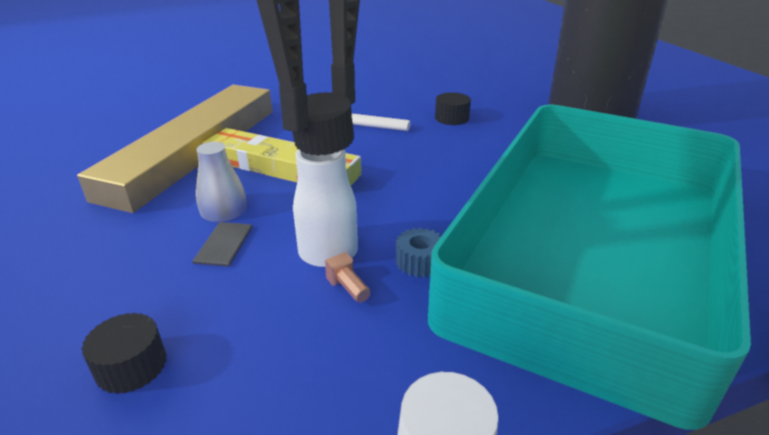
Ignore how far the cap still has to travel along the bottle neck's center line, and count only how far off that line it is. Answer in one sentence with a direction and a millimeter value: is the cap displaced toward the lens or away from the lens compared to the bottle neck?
It is displaced 6.8 mm toward the lens.
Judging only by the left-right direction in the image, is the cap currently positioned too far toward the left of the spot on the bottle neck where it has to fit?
No
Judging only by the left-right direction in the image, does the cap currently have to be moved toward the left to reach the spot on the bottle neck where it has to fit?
Yes
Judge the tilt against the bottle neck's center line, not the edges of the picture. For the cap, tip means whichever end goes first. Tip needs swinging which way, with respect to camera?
Toward the camera.
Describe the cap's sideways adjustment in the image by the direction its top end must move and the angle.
Right, 4°
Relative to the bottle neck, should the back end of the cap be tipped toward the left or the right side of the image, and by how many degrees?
Toward the right side, 4 degrees
